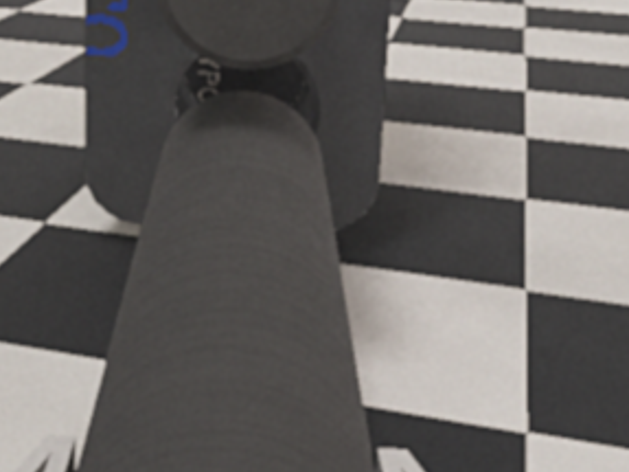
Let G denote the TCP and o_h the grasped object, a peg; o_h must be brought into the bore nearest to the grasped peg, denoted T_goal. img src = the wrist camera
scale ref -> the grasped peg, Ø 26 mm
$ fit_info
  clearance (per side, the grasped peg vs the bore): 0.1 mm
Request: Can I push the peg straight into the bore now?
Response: Yes. It's lined up and straight, so push it straight in.
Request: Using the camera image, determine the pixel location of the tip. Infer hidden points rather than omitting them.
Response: [241, 165]
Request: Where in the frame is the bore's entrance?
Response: [243, 110]
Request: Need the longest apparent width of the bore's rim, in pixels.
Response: 138
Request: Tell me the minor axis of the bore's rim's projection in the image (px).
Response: 132
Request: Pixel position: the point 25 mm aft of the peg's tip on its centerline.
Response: [238, 225]
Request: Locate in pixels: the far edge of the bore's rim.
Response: [241, 175]
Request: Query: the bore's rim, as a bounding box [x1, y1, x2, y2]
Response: [174, 42, 312, 175]
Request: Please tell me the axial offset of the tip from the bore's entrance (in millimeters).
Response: 31.2
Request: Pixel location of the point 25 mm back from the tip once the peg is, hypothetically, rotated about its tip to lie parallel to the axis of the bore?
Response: [239, 226]
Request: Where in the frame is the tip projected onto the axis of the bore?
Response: [241, 166]
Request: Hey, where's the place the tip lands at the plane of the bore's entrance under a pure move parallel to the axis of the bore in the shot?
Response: [243, 110]
